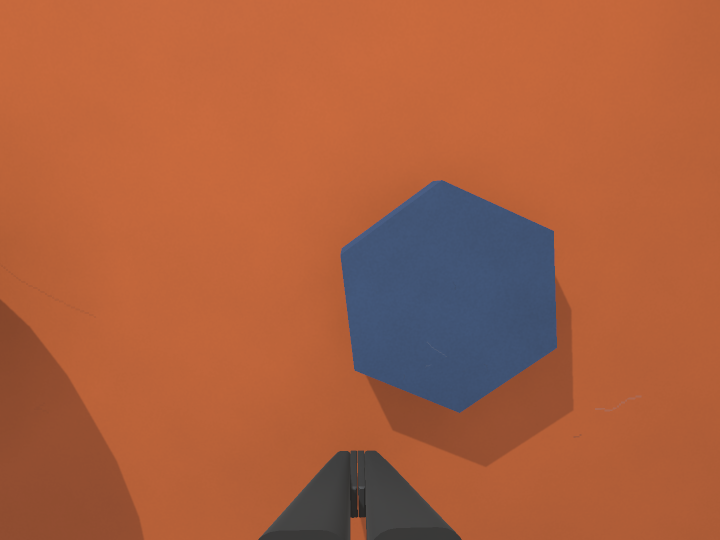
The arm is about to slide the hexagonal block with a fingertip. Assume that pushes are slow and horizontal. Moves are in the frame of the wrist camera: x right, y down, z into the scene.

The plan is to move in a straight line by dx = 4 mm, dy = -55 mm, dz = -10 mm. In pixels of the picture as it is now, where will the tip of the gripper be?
(371, 286)

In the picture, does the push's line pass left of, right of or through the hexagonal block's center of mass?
Left of it

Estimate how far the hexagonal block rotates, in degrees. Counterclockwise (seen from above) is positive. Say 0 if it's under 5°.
-34
